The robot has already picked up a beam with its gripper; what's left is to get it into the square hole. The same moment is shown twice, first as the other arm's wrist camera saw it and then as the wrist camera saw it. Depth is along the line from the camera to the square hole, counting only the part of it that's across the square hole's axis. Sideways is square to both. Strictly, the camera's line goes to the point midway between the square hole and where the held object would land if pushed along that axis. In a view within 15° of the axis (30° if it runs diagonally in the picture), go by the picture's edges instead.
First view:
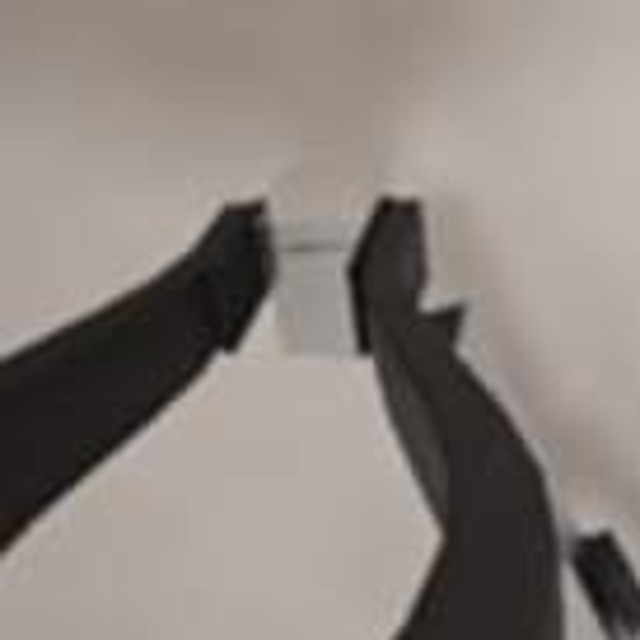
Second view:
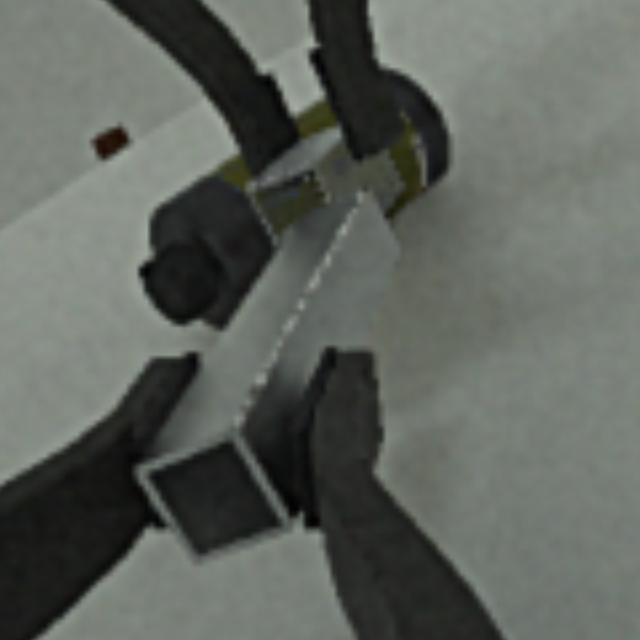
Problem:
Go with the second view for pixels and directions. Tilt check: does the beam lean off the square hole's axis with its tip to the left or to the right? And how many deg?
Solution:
4.7° left

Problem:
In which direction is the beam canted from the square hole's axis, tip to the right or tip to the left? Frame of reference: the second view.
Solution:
left

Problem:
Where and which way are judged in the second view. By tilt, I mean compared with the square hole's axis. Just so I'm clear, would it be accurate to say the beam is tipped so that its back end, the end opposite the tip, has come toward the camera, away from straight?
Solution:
Yes

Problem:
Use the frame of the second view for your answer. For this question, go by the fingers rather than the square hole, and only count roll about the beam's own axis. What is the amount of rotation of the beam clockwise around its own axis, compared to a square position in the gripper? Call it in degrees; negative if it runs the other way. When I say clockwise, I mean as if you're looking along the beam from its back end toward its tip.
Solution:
-21.1

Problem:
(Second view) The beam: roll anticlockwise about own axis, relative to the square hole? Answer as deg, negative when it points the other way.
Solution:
-0.6

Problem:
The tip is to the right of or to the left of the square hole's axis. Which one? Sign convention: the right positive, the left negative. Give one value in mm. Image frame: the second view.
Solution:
10.1
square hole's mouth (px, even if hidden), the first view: [348, 326]
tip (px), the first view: [428, 331]
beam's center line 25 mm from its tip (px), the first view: [478, 433]
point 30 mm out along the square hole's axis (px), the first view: [373, 453]
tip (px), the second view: [351, 235]
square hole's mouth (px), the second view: [298, 215]
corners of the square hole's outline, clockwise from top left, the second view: [252, 193], [311, 169], [347, 237], [287, 258]
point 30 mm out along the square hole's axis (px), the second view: [226, 286]
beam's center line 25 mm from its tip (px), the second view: [325, 282]
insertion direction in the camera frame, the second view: [0.26, -0.55, 0.79]
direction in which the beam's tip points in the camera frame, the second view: [0.01, -0.46, 0.89]
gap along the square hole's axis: 5.7 mm
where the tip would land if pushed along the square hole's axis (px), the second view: [362, 222]
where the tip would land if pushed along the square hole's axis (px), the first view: [424, 305]

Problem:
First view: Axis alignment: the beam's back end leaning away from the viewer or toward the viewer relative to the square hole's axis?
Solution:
toward

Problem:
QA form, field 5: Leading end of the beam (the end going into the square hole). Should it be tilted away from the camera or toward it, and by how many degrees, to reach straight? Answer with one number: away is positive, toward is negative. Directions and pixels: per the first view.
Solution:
-5.5°
